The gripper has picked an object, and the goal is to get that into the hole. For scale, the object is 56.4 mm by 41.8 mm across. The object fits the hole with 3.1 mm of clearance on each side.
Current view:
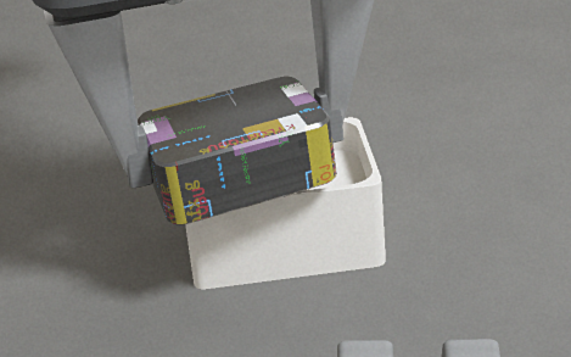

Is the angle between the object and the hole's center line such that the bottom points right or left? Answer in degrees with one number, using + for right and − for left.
3
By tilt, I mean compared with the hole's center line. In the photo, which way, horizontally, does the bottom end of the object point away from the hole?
Right
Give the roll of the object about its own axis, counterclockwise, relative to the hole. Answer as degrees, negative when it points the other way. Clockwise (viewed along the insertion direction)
12
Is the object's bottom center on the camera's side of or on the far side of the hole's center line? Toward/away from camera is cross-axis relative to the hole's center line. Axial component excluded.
camera's side
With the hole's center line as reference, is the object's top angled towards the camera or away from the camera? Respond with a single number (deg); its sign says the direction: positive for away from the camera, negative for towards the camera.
-1
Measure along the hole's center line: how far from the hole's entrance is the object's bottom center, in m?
0.0048 m
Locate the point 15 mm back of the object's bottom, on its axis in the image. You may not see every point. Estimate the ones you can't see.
[234, 135]
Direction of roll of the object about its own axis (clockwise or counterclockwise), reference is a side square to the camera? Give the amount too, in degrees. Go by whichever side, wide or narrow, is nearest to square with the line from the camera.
10 degrees counterclockwise
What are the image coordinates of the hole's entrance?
[277, 158]
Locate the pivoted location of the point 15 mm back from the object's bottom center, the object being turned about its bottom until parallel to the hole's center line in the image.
[236, 135]
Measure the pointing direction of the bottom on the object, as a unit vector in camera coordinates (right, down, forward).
[0.12, 0.91, 0.40]
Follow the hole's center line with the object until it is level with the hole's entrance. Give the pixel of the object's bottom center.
[242, 188]
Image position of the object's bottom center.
[241, 175]
